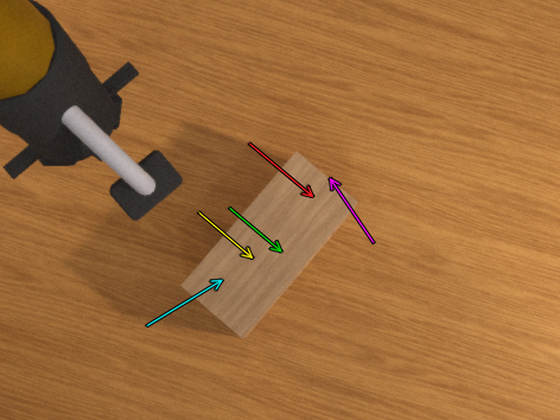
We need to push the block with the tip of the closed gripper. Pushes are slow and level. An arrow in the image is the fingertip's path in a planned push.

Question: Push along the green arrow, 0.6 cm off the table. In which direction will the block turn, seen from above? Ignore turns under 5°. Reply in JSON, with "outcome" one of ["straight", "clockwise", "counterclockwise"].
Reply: {"outcome": "clockwise"}
